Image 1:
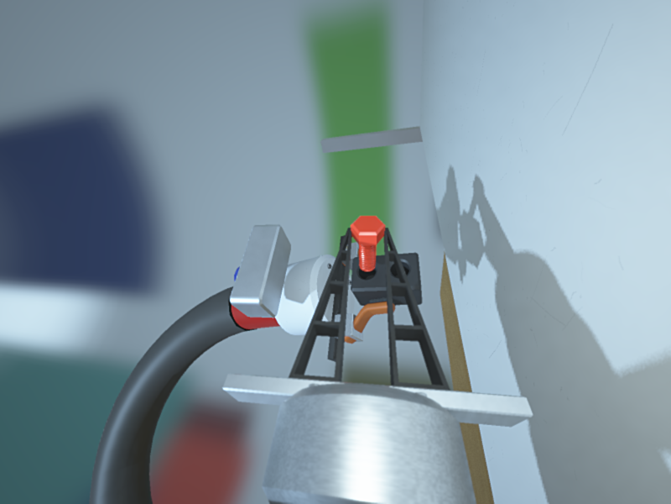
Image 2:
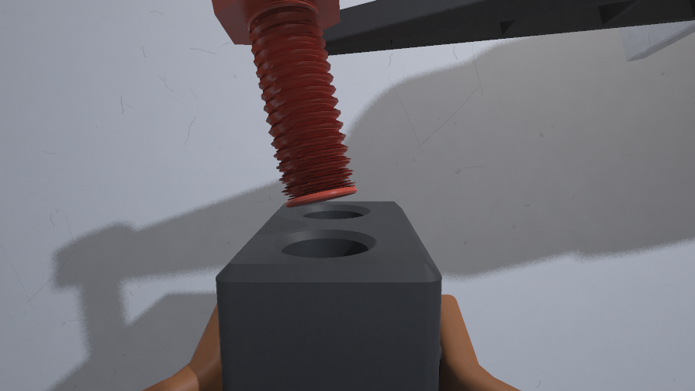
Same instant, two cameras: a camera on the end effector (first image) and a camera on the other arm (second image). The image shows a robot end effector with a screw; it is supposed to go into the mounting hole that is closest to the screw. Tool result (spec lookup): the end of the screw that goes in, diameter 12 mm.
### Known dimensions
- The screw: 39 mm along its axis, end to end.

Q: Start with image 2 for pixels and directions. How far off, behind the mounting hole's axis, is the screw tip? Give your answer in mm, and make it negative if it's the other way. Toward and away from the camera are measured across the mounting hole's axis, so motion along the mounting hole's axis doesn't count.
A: 2
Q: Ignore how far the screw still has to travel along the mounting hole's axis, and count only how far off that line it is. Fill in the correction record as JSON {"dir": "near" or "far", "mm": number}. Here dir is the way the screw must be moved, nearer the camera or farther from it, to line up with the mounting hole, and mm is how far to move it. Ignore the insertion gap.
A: {"dir": "near", "mm": 2}
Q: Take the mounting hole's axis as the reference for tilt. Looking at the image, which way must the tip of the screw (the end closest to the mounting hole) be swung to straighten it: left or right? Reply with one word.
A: left
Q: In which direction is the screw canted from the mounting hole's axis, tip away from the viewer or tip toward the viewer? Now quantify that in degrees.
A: 12° toward
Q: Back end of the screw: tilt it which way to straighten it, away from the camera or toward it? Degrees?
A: Toward the camera, 12°
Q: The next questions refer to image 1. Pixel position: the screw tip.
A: [367, 265]
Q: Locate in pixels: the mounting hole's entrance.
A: [366, 270]
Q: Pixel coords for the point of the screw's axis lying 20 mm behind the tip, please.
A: [367, 246]
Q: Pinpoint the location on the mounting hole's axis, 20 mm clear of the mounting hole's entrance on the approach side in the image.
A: [361, 256]
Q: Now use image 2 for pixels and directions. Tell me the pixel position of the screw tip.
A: [321, 200]
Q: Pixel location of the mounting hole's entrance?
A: [325, 241]
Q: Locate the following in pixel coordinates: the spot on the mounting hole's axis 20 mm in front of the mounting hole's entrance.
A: [323, 110]
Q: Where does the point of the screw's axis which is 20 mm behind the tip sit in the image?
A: [295, 77]
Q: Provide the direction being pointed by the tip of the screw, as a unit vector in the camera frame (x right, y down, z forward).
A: [0.21, 0.98, -0.04]
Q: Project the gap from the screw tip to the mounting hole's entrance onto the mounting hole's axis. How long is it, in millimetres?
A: 6 mm
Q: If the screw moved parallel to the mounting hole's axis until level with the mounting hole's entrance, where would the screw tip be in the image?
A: [322, 239]
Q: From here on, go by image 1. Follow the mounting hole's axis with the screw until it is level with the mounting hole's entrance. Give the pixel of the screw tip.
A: [369, 269]
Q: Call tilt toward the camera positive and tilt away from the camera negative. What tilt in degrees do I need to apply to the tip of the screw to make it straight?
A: -7°
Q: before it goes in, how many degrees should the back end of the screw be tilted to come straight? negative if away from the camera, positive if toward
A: +7°
